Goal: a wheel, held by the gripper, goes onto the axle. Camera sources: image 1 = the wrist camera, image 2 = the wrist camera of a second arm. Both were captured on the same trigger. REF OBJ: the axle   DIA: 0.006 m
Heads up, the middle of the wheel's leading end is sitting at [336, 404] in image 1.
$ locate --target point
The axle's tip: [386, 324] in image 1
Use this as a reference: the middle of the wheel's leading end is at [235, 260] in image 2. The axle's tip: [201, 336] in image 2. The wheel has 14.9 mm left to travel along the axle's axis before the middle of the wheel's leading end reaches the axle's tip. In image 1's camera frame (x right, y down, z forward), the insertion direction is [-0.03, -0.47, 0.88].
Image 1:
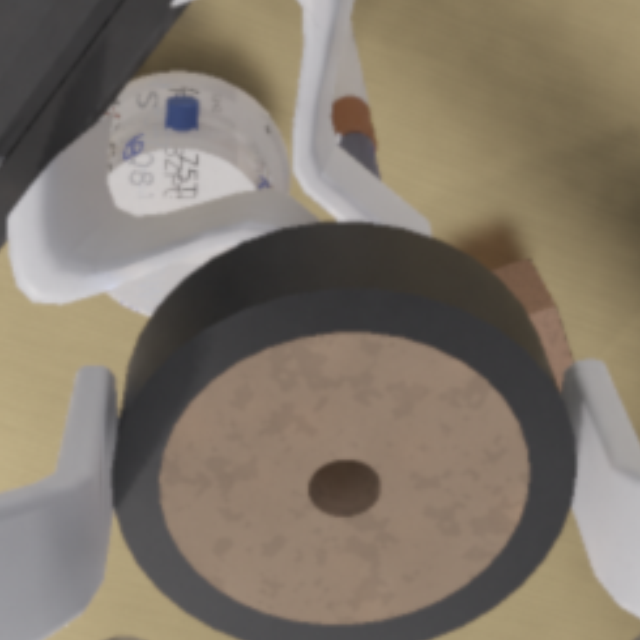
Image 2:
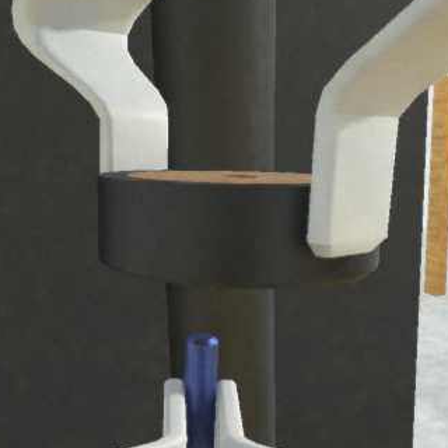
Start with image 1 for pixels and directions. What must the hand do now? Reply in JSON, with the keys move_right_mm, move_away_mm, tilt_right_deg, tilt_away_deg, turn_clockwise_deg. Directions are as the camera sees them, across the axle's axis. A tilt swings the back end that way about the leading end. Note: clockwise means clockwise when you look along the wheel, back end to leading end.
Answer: {"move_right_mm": 6.9, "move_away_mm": 0.2, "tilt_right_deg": 0, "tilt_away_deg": 0, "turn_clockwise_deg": 0}
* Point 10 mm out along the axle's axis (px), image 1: [394, 372]
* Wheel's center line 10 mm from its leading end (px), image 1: [342, 463]
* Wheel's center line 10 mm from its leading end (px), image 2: [237, 200]
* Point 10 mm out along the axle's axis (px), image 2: [203, 282]
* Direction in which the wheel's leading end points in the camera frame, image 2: [-0.02, 0.97, 0.25]
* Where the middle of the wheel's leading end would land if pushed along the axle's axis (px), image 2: [231, 344]
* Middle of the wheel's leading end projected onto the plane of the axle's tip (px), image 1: [328, 330]
